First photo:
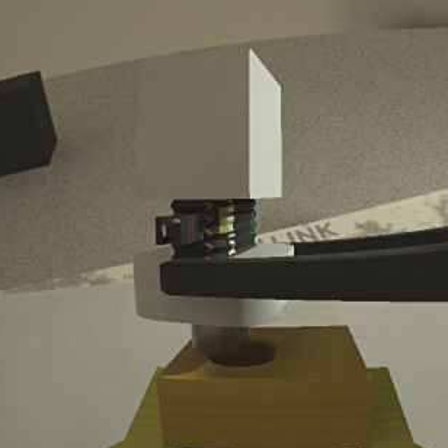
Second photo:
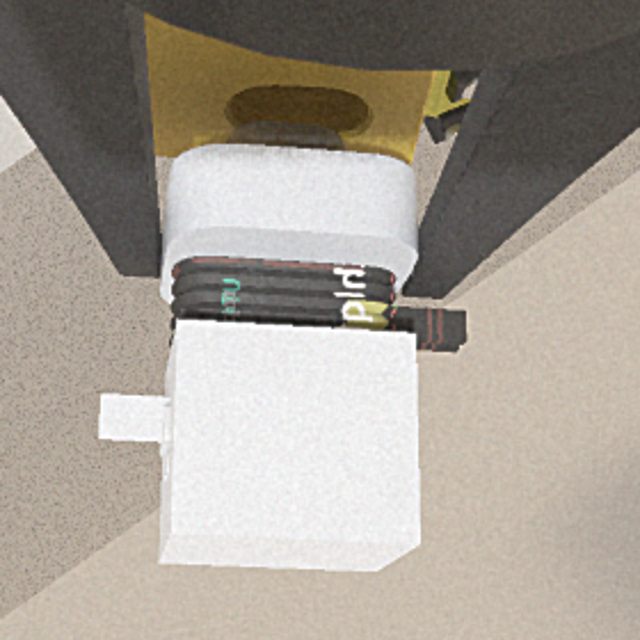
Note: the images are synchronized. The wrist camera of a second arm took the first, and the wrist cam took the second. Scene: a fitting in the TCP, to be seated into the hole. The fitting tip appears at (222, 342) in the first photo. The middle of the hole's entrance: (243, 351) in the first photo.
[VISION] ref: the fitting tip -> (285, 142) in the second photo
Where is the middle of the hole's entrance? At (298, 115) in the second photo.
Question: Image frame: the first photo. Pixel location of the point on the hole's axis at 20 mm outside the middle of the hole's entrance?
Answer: (240, 263)
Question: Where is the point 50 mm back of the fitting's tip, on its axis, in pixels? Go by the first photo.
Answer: (217, 119)
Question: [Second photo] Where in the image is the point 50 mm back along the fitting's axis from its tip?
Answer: (282, 478)
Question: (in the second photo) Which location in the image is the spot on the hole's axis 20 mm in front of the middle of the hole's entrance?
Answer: (289, 246)
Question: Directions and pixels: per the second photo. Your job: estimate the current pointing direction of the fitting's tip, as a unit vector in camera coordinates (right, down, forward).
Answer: [0.02, -0.97, 0.25]
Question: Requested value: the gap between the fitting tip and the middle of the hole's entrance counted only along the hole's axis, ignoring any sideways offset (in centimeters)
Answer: 0.15 cm
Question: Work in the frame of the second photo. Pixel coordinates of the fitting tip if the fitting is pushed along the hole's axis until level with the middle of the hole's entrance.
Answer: (285, 132)
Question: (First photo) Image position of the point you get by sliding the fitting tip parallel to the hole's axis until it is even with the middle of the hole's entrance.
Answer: (222, 348)
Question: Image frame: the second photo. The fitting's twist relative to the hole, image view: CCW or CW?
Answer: CW
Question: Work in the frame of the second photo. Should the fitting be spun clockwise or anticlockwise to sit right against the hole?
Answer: anticlockwise
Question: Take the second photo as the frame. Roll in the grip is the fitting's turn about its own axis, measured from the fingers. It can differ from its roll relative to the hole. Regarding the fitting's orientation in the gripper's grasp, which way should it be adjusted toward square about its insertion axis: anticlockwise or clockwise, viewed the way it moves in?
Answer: Anticlockwise
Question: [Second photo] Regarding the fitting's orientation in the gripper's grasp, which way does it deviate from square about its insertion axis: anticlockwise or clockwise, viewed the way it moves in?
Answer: Clockwise
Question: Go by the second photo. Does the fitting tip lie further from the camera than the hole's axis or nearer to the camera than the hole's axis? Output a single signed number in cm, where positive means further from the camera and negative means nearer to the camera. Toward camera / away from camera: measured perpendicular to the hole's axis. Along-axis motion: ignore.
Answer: 0.50
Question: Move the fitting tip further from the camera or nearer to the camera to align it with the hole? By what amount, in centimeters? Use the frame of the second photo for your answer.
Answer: Nearer, 0.50 cm
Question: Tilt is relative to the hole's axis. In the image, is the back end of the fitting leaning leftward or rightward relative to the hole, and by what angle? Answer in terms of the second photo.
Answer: Rightward, 3°
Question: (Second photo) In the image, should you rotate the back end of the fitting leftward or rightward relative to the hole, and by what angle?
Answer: Leftward, 3°
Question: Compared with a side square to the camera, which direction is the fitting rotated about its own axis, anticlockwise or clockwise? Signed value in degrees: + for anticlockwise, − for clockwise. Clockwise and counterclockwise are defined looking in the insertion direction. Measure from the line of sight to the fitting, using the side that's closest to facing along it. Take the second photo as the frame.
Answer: -9
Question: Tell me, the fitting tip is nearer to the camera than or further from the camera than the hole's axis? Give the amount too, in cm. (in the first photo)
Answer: Further, 0.25 cm
